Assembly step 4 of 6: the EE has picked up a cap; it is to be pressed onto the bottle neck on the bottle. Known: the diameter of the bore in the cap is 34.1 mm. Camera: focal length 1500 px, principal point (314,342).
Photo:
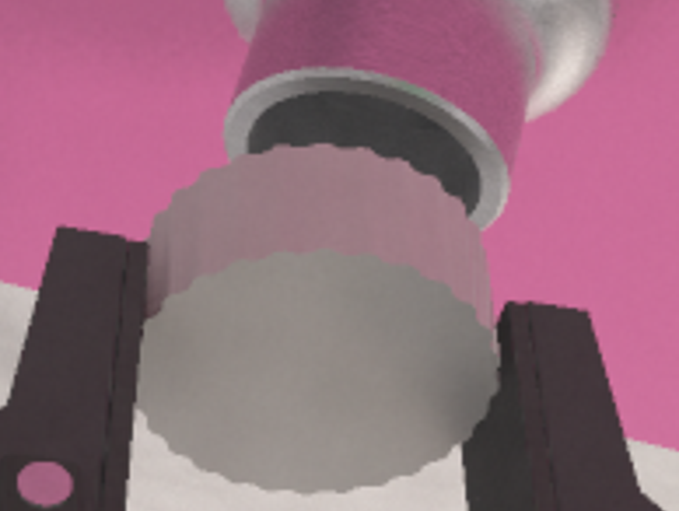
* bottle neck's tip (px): (362,171)
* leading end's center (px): (313,277)
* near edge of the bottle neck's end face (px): (387,85)
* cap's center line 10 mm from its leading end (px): (314,344)
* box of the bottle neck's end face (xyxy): [227, 77, 501, 252]
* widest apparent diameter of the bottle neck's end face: 281 px
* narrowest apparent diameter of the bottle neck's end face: 164 px
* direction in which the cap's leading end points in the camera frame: [-0.01, -0.74, 0.68]
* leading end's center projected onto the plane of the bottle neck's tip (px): (342,174)
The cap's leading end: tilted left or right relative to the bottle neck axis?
left
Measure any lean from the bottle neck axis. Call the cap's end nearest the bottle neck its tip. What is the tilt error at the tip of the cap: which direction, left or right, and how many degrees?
Left, 12°
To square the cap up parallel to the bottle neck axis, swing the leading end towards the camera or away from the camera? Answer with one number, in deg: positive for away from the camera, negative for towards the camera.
-15
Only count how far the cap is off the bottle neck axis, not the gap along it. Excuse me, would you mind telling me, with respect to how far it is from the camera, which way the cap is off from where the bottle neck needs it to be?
Too far from the camera
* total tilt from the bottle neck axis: 19°
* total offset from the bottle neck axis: 2.7 mm
